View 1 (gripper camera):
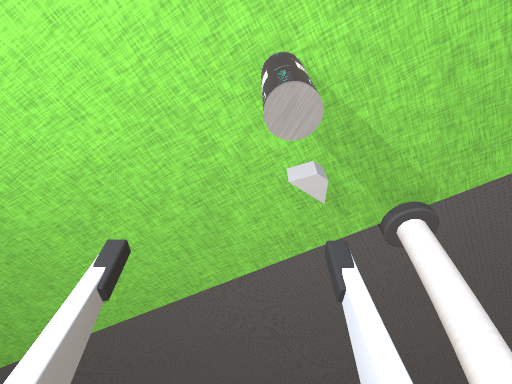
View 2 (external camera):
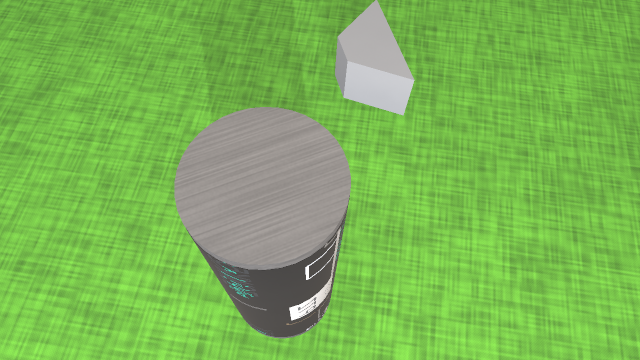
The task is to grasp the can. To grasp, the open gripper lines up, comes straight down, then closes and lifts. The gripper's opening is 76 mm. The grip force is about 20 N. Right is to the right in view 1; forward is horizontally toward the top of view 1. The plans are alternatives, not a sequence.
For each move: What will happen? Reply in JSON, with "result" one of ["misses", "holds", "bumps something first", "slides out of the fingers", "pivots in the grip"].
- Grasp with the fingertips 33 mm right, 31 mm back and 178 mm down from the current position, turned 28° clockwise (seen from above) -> {"result": "slides out of the fingers"}
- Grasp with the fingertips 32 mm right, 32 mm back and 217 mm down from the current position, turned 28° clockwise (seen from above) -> {"result": "slides out of the fingers"}
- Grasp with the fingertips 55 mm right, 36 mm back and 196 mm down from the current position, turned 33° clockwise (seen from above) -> {"result": "bumps something first"}
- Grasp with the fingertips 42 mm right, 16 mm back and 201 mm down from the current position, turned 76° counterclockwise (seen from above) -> {"result": "holds"}
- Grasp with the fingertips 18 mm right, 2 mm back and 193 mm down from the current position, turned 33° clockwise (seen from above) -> {"result": "bumps something first"}
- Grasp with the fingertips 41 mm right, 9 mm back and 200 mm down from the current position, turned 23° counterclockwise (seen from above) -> {"result": "holds"}
